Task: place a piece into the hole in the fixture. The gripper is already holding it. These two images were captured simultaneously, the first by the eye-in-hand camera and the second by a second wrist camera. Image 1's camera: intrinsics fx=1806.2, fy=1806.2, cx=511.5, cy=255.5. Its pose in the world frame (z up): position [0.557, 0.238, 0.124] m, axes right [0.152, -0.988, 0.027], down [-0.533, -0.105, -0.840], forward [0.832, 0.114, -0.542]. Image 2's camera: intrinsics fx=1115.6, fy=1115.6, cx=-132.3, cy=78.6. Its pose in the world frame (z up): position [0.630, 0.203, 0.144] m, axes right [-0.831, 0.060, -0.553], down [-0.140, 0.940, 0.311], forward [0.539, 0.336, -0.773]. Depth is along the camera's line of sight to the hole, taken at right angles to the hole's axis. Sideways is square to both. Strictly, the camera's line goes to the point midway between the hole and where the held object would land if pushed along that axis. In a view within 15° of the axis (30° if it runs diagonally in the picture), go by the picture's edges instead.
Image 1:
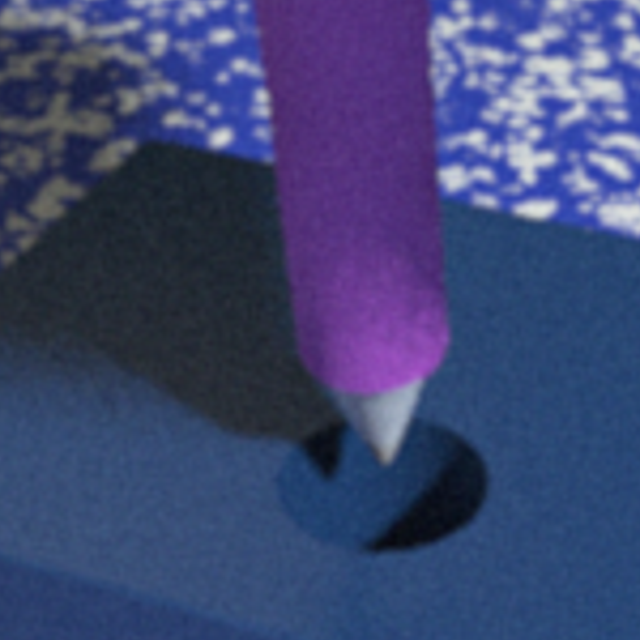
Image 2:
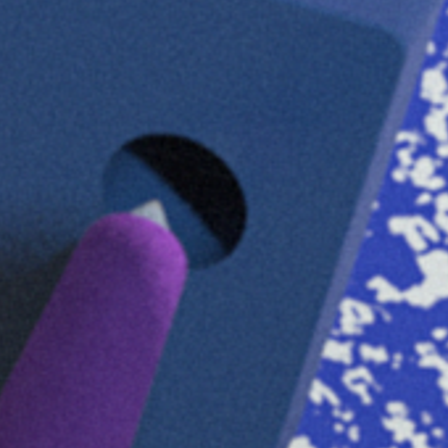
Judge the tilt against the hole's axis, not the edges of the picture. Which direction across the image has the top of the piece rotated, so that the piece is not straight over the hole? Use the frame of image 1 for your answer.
Left

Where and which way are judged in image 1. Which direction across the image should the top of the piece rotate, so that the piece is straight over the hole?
Right

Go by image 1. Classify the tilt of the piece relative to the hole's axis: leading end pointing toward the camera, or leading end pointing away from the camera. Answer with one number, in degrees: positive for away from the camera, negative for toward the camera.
9.4

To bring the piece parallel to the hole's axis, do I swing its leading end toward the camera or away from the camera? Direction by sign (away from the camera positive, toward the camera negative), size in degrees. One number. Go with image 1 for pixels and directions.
-9.4

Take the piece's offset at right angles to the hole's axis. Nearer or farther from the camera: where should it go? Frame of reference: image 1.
nearer

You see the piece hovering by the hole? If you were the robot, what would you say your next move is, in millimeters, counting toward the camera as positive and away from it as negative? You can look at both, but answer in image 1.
+2 mm
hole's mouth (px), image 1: (383, 480)
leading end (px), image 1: (384, 457)
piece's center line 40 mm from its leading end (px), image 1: (348, 67)
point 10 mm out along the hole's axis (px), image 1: (381, 383)
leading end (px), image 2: (155, 205)
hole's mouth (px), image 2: (171, 202)
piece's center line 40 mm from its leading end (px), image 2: (70, 406)
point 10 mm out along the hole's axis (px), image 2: (140, 238)
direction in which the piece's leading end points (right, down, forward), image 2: [0.40, -0.34, 0.85]
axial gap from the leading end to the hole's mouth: 1 mm
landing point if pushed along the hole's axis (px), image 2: (158, 201)
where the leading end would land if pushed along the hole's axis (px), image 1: (384, 468)

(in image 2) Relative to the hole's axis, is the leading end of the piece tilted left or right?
left

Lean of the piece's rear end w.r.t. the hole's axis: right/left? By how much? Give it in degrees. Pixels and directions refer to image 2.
right, 8.6 deg

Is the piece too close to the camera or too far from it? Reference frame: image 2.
Too far

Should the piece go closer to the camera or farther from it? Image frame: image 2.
Closer
